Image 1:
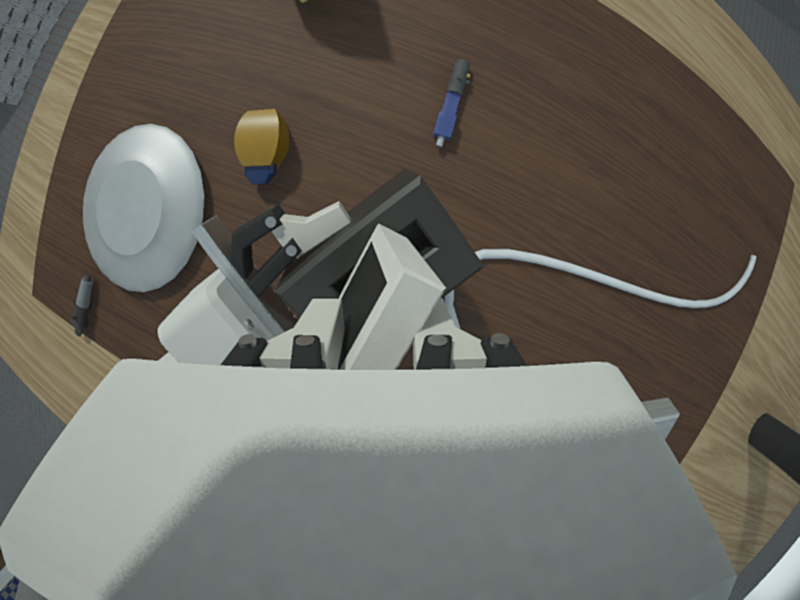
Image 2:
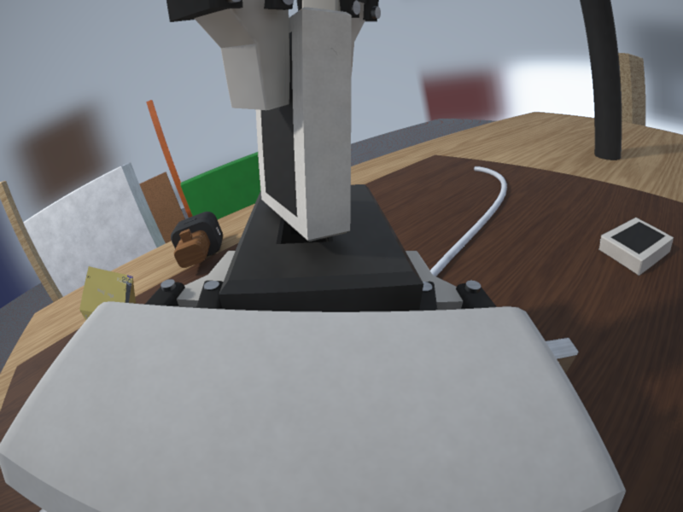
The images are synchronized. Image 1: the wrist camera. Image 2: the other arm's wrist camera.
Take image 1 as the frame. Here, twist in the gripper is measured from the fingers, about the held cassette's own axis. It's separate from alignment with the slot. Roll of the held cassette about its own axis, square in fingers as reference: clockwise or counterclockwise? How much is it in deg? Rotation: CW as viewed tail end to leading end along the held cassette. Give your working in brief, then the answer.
Across its leading end, its midline runs from [355, 270] to [379, 281]
Square in the fingers, that would run from [354, 277] to [380, 275]
So it's rolled about 30° clockwise
Final answer: 30° clockwise
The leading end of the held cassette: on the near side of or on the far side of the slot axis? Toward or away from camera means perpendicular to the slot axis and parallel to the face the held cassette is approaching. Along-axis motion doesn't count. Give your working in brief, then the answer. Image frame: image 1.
Image 1: leading end at [367, 276], slot at [383, 267]
Image 2: leading end at [299, 215], slot at [304, 212]
Let g be the gap along the axis, d the offset away from image 1's camera, and s the offset to the right in image 1
s ≈ -6.8 mm
In image 1 it looks 1.8 mm out along the axis: 0.32 g + 0.94 d + 0.07 s = 1.8
In image 2 it looks -0.6 mm out along the axis: 0.93 g - 0.18 d + 0.32 s = -0.6
Solving: g = 2.0 mm, d = 1.7 mm
Final answer: Far side
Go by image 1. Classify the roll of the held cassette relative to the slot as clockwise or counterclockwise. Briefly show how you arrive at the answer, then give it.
Across its leading end, its midline runs from [355, 270] to [379, 281]
Matched to the slot, that would run from [359, 266] to [375, 285]
So it's rolled about 24° counterclockwise
Final answer: Counterclockwise
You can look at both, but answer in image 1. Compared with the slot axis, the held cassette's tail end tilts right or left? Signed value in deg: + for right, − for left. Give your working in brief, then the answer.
Leading end at [367, 276]
50 mm back along its center line: [381, 333]
If it were straight, that would be at [375, 337]
The difference has a component of 6.2 px right
At about 3.64 px/mm, that's 6.2 / 3.64 = 1.7 mm
Its tail end leans asin(1.7 / 50) = 2° that way, so its leading end points left
Final answer: +2
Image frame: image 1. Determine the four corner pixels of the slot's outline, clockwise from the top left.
[331, 287], [415, 221], [435, 248], [352, 310]
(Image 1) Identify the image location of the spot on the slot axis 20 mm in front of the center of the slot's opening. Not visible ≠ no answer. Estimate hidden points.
[387, 285]
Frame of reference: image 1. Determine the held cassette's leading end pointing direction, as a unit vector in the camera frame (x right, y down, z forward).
[-0.15, -0.36, 0.92]
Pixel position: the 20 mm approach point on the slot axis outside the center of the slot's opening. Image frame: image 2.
[302, 154]
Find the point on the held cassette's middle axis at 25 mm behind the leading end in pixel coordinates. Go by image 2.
[295, 135]
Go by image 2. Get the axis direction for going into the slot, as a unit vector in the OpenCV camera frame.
[0.00, 0.88, 0.48]
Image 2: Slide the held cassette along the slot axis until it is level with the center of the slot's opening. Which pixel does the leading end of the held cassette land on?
[299, 220]
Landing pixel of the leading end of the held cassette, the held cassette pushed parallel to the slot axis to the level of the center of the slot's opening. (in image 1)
[367, 274]
